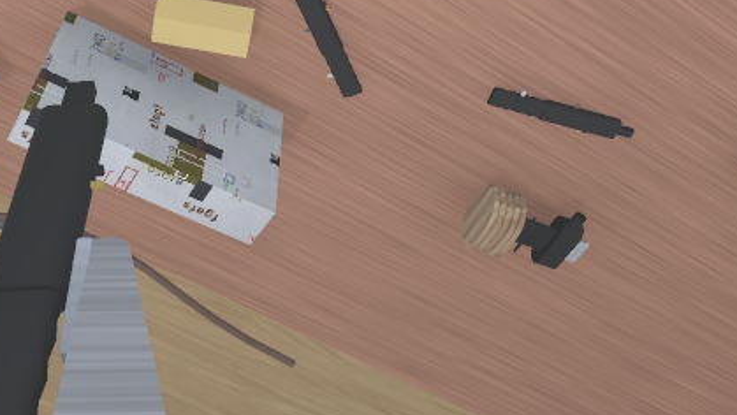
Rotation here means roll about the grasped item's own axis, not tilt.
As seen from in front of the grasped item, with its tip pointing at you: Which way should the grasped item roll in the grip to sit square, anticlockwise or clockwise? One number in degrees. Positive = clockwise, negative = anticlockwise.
-4.0
